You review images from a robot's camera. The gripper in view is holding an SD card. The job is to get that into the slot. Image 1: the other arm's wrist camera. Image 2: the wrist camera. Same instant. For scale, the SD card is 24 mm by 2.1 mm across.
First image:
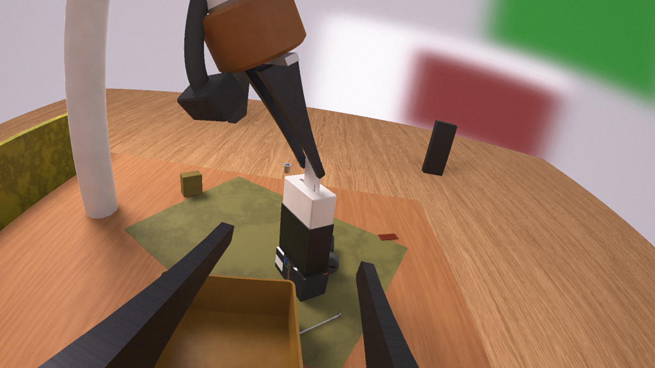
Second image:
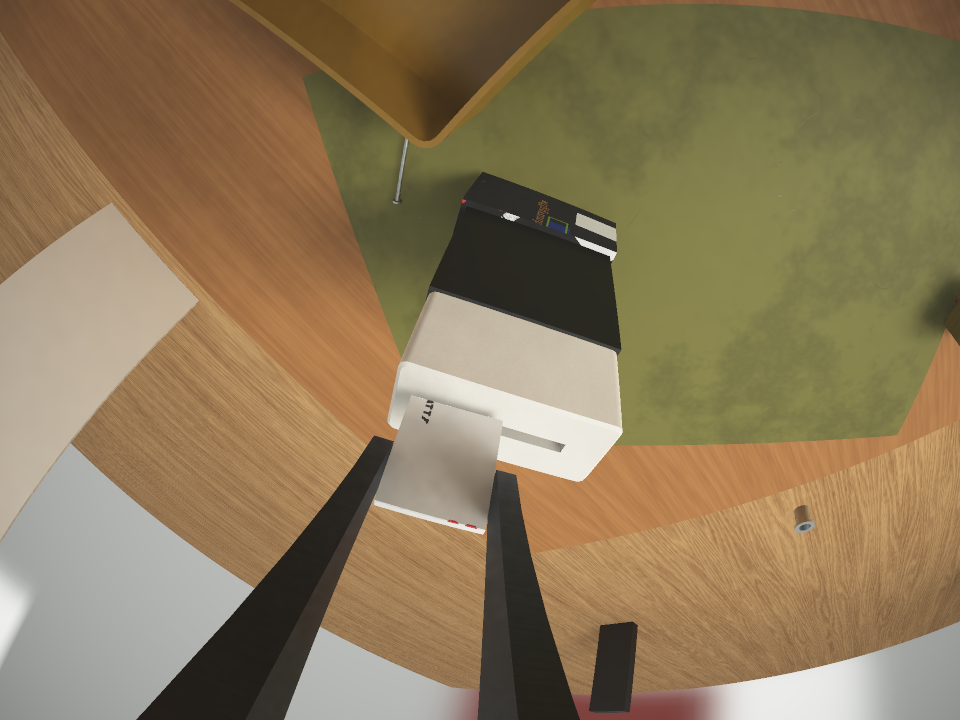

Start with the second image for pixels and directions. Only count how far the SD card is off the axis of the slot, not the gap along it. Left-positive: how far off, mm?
17.2 mm
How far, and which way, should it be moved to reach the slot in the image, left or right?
17.2 mm right
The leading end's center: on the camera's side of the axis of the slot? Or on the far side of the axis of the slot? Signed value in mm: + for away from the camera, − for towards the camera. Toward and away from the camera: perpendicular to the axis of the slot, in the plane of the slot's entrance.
-8.8
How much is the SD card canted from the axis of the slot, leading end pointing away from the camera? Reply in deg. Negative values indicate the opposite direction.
2
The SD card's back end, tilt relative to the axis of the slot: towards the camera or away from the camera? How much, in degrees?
2° towards
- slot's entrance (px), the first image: x=306, y=183
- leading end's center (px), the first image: x=311, y=188
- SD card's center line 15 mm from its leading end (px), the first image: x=312, y=174
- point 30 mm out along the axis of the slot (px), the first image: x=309, y=155
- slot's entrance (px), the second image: x=518, y=435
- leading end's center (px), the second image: x=456, y=410
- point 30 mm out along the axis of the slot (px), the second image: x=505, y=534
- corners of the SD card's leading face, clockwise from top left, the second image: x=411, y=394, x=503, y=420, x=501, y=425, x=410, y=399
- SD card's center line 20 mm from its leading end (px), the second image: x=440, y=473
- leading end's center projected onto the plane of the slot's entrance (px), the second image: x=458, y=402
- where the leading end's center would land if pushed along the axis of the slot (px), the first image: x=310, y=191
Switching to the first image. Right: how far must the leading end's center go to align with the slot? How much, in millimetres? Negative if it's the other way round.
-5.1
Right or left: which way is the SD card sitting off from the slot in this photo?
right
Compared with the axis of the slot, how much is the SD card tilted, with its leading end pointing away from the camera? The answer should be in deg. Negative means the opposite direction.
1
